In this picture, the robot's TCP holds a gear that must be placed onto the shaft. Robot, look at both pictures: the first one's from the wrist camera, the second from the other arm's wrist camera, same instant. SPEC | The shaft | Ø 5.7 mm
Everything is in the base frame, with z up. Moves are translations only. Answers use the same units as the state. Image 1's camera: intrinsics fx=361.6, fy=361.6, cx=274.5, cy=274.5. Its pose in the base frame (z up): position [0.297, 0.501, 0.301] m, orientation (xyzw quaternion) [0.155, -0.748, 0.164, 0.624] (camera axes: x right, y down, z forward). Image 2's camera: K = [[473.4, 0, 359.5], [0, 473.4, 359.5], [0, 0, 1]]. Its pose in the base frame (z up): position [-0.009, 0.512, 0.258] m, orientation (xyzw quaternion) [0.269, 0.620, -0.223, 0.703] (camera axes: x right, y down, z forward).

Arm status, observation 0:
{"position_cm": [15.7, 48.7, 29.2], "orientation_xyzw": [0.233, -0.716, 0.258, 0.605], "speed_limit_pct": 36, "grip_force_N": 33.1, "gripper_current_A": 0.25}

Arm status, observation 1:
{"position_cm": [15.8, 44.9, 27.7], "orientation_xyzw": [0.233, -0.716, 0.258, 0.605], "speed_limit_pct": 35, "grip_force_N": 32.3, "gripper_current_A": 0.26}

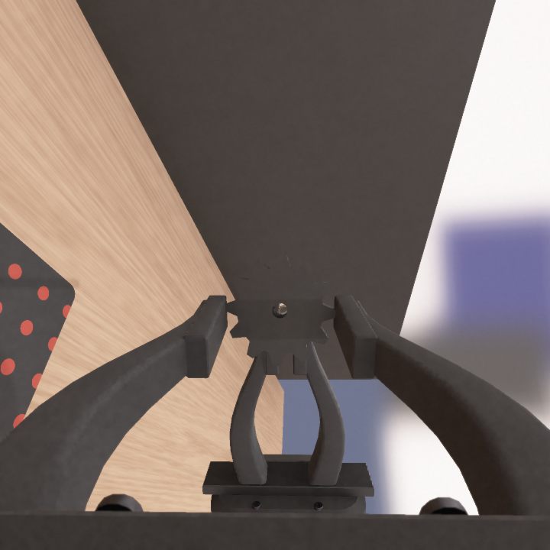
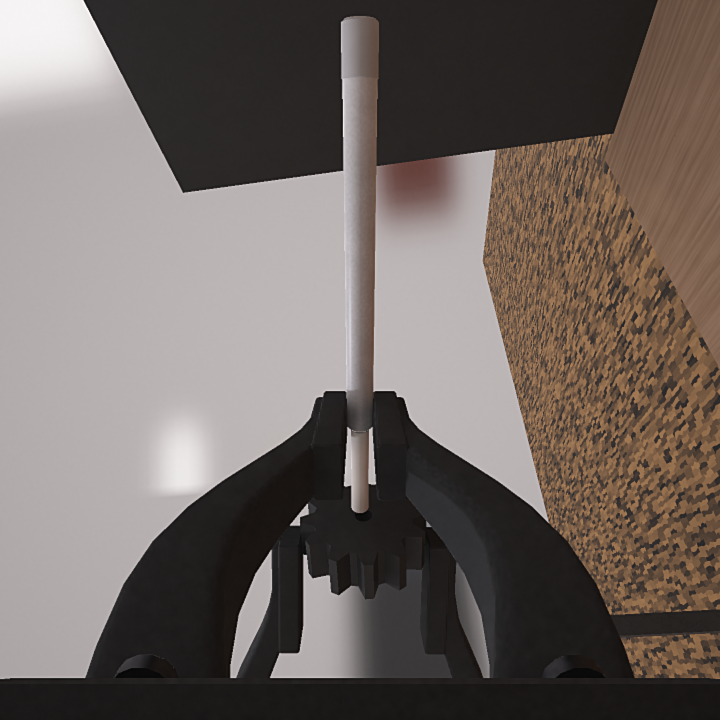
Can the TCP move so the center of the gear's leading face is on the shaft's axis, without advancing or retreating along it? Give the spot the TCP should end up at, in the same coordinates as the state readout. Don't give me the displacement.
[15.7, 45.1, 27.8]

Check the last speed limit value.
35%

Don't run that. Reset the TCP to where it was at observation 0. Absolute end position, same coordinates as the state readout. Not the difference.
[15.7, 48.7, 29.2]
